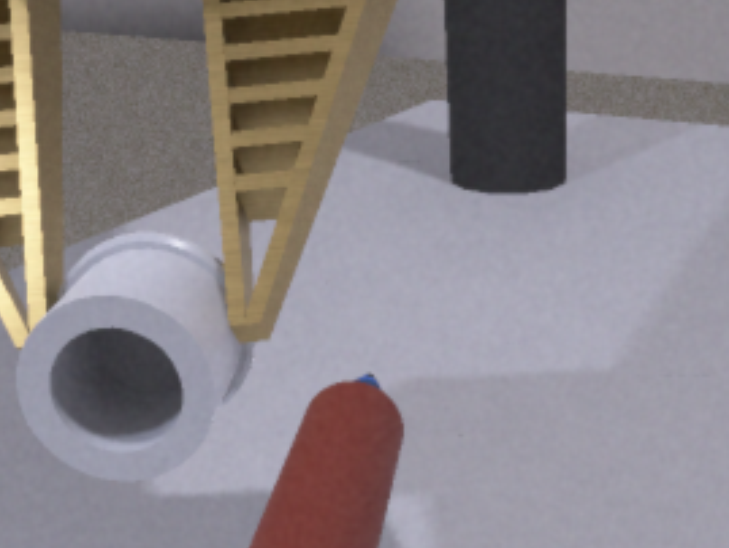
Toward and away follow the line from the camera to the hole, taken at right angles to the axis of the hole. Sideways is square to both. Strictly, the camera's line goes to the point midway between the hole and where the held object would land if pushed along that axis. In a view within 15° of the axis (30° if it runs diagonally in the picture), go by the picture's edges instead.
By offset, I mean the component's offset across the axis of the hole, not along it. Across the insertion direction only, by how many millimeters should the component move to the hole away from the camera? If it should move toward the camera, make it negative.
+13 mm
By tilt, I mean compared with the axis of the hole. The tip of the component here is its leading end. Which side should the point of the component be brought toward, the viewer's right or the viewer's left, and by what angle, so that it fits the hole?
The viewer's left, 3°
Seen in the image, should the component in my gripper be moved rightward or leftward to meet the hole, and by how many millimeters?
Leftward, 24 mm
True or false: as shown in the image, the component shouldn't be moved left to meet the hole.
False
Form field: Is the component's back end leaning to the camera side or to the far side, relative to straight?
The back end leans 2° to the far side.
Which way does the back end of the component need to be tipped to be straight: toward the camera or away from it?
The back end needs to be tipped toward the camera.
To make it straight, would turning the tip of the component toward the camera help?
No
